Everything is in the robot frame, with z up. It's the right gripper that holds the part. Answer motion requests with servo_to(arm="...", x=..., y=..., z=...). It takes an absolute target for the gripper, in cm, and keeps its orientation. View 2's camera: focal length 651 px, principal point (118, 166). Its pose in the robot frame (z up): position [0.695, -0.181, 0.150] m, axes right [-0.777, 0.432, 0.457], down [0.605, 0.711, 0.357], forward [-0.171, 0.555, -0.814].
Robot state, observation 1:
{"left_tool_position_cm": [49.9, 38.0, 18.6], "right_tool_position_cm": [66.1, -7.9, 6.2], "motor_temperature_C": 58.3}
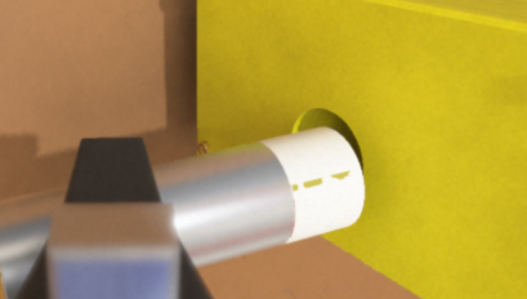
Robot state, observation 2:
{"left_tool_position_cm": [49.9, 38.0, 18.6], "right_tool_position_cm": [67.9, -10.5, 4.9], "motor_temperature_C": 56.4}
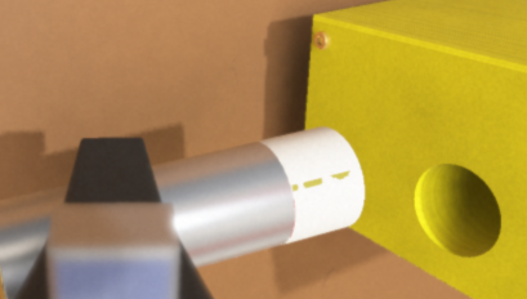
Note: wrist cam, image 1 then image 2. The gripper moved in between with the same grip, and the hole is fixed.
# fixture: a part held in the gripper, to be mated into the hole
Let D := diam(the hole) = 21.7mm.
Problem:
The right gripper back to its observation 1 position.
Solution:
servo_to(arm="right", x=66.1, y=-7.9, z=6.2)
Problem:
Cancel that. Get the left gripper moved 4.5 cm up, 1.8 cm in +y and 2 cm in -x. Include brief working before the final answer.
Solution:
Now at [49.9, 38.0, 18.6]
Move by [-2.0, 1.8, 4.5]
x: 49.9 - 2.0 = 47.9
y: 38.0 + 1.8 = 39.8
z: 18.6 + 4.5 = 23.1
=> servo_to(arm="left", x=47.9, y=39.8, z=23.1)
